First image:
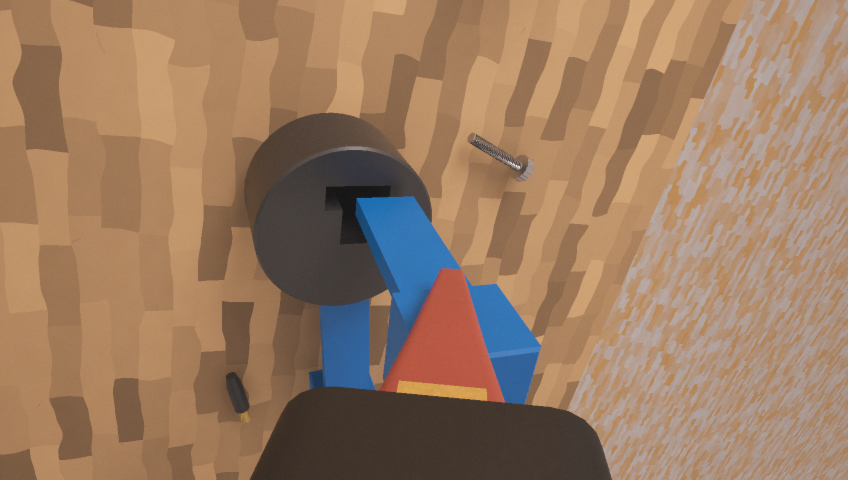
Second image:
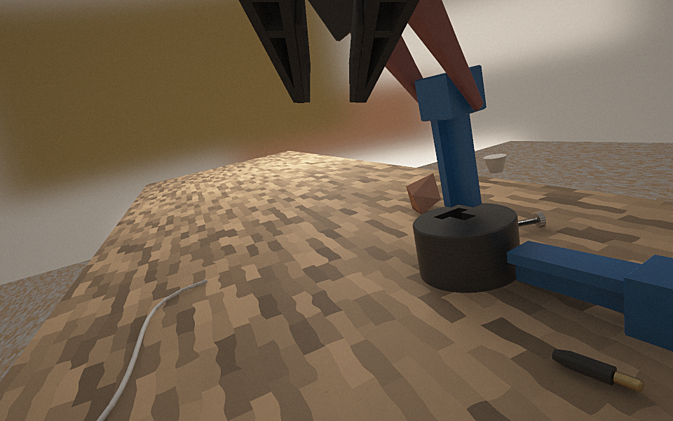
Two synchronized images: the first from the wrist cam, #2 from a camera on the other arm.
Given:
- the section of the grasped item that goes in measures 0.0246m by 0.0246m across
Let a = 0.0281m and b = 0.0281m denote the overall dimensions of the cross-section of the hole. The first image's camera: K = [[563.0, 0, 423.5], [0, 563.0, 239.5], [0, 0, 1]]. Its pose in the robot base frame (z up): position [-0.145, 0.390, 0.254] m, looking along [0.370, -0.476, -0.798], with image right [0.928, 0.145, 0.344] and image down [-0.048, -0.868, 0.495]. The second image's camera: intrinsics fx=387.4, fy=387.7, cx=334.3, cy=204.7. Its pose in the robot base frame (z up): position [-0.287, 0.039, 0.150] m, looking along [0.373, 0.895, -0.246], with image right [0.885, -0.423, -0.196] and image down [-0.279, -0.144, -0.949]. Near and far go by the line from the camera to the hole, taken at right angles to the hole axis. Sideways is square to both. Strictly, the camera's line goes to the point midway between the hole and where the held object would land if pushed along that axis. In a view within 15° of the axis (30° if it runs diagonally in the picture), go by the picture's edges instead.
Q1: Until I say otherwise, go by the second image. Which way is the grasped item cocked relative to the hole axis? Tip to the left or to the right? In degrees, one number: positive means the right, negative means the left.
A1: 2
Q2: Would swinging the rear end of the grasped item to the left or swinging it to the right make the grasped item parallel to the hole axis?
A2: right
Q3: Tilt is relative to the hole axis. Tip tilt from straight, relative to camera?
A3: 2° away from the camera.
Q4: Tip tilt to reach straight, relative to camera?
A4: 2° toward the camera.
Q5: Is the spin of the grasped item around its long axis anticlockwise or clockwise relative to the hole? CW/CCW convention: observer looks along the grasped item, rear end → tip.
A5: anticlockwise
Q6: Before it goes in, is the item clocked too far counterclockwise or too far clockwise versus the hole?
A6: counterclockwise
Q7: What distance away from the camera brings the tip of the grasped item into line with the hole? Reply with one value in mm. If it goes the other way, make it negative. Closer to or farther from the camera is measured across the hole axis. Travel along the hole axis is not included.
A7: -6
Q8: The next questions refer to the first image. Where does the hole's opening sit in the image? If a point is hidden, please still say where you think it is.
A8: (356, 215)
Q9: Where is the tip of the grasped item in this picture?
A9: (382, 222)
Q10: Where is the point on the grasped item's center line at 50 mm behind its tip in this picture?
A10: (416, 289)
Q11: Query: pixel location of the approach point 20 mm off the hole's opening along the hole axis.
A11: (368, 238)
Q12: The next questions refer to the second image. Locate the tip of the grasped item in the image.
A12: (466, 203)
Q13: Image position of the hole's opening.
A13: (457, 215)
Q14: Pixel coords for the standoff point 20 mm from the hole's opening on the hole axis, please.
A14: (454, 191)
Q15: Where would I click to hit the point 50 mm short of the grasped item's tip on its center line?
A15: (457, 144)
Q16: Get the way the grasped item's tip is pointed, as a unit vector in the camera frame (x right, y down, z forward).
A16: [0.23, 0.94, 0.27]
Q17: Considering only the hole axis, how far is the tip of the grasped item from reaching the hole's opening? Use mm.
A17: 7 mm
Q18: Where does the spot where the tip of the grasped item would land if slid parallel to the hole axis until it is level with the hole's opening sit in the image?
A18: (467, 211)
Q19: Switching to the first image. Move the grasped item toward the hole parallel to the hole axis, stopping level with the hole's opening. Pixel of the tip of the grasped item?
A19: (378, 215)
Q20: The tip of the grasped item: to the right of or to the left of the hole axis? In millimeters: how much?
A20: right, 8 mm
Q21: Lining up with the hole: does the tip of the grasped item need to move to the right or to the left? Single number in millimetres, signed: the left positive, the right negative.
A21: 8
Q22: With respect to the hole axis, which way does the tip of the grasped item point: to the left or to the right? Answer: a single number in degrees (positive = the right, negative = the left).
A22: 2
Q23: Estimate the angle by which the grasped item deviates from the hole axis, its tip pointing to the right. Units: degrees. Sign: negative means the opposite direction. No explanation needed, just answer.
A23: 2
